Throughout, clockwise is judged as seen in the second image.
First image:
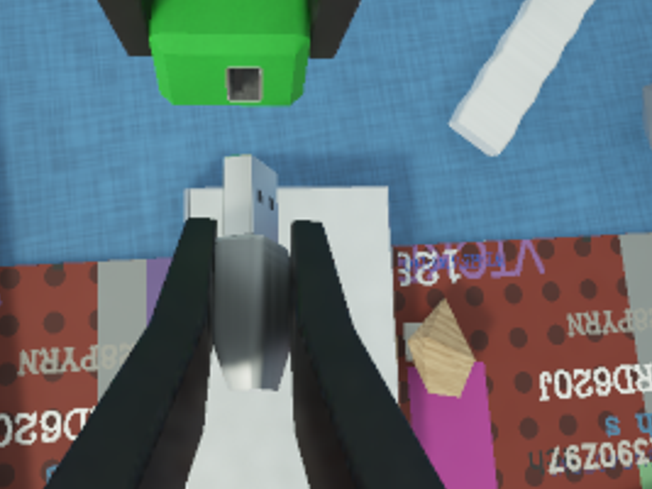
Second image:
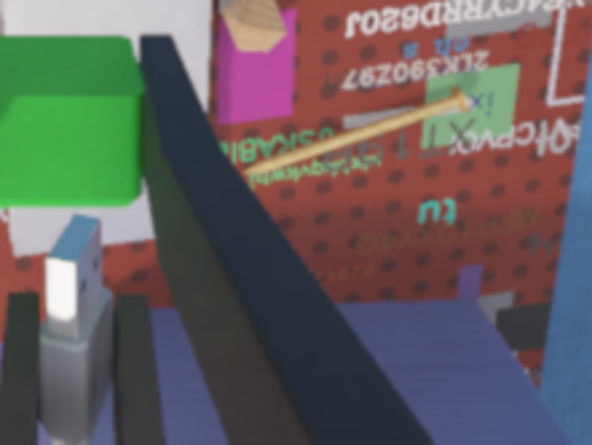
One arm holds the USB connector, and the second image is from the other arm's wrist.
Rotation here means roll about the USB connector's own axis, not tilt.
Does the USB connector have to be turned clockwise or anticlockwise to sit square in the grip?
Anticlockwise
